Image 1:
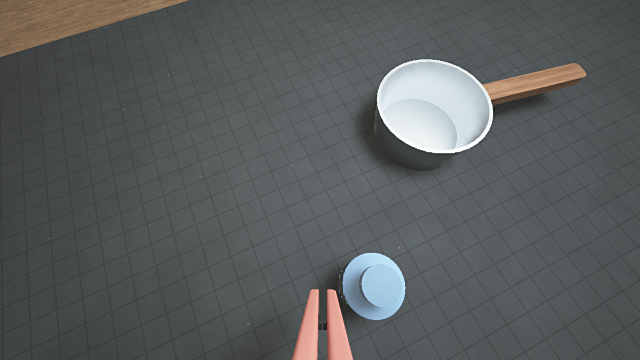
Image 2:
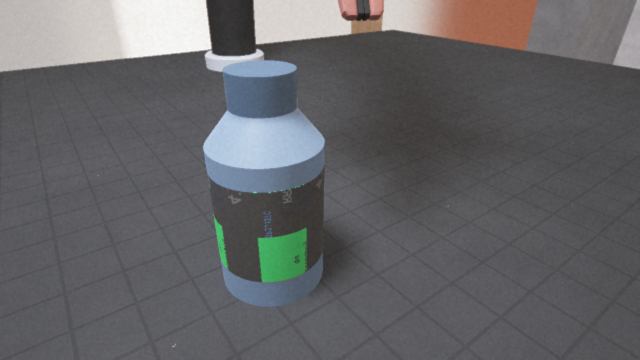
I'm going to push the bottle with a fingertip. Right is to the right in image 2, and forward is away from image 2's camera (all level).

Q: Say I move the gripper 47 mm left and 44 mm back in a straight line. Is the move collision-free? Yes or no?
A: Yes
